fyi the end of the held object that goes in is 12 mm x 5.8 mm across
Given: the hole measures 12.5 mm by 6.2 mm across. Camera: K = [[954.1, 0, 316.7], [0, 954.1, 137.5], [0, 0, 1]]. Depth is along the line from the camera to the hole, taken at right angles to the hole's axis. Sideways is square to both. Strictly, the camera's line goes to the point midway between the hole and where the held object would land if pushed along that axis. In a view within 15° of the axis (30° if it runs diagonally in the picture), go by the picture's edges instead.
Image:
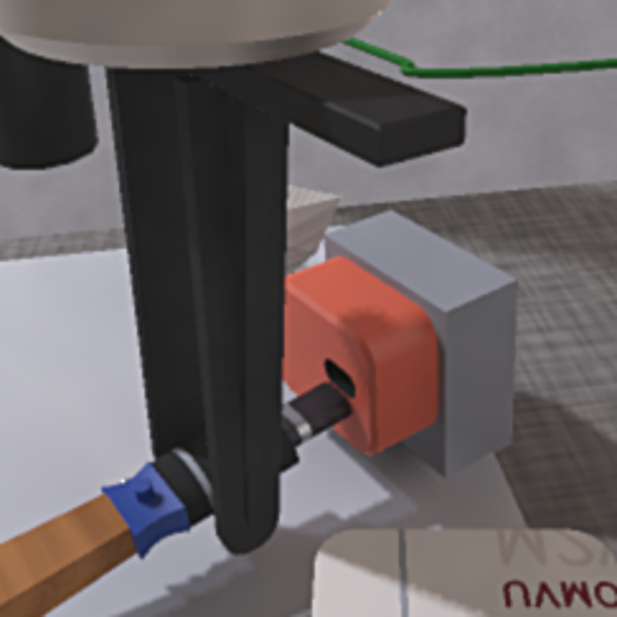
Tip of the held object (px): (338, 397)
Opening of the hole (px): (339, 378)
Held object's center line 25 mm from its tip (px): (251, 447)
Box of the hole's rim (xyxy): [325, 359, 355, 397]
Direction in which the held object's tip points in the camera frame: [0.82, -0.33, 0.47]
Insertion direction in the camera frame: [0.82, -0.25, 0.51]
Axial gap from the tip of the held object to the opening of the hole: 0.0004 m
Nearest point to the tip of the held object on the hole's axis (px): (338, 378)
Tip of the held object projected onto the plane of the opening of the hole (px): (339, 397)

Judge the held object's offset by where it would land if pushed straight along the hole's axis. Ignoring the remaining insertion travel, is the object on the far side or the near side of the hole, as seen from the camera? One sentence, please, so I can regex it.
It is on the far side.

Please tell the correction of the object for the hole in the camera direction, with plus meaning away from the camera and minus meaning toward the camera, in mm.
-4.2 mm

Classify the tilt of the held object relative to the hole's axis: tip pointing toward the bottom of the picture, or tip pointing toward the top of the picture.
Up

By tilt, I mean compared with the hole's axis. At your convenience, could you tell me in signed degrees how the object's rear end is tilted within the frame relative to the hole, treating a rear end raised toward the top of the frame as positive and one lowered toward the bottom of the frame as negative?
-4°

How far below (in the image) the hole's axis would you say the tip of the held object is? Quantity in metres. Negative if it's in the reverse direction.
0.0040

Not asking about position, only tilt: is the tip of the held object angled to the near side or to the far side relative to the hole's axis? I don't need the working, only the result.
Near side
